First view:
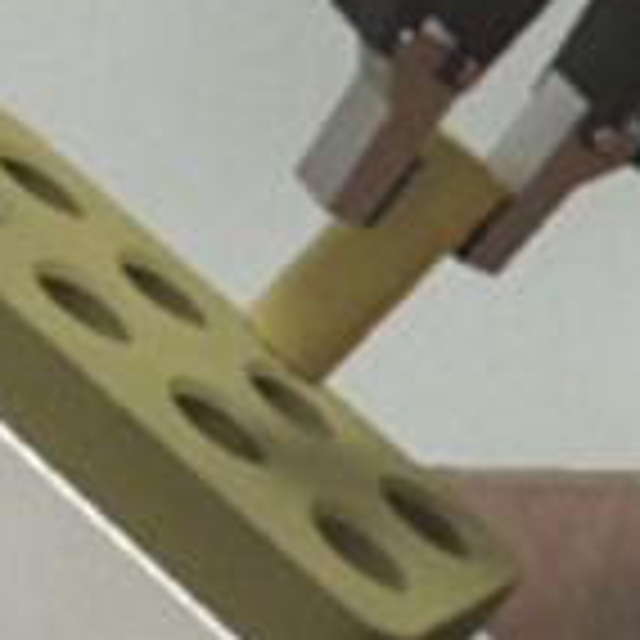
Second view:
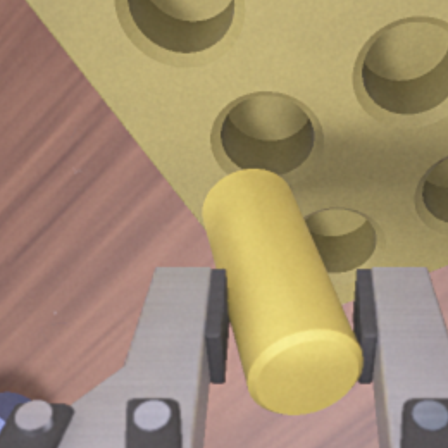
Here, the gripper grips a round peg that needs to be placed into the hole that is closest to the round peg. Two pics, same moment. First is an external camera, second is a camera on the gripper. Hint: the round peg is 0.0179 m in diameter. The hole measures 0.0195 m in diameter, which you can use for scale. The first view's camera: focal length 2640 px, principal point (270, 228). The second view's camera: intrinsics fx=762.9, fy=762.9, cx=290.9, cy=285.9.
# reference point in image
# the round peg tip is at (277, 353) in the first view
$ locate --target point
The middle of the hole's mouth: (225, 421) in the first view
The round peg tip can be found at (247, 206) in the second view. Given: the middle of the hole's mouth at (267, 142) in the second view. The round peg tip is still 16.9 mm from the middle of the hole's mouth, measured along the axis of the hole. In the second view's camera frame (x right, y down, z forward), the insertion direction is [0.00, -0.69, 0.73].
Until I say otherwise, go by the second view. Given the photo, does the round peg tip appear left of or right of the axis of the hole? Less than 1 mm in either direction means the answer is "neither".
Left

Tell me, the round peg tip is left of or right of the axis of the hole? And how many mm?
3.2 mm left

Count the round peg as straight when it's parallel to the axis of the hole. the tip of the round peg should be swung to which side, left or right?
right

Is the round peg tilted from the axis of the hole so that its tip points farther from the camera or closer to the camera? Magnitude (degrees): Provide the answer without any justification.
4° farther

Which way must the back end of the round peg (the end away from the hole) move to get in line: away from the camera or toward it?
Away from the camera

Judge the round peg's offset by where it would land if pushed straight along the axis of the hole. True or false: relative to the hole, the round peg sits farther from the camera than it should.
True

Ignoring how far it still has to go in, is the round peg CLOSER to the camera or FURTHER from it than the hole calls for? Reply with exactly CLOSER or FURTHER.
FURTHER
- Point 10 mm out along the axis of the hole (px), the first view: (258, 376)
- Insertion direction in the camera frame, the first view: [-0.56, 0.78, 0.28]
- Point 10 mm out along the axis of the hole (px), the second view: (266, 170)
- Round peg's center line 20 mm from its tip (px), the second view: (269, 269)
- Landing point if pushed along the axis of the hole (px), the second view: (251, 157)
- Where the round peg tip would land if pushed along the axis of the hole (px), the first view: (220, 430)

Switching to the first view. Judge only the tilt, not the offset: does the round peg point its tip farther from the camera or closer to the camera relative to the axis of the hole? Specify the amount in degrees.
12° closer

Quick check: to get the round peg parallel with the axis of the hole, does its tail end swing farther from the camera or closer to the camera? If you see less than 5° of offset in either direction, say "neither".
Closer
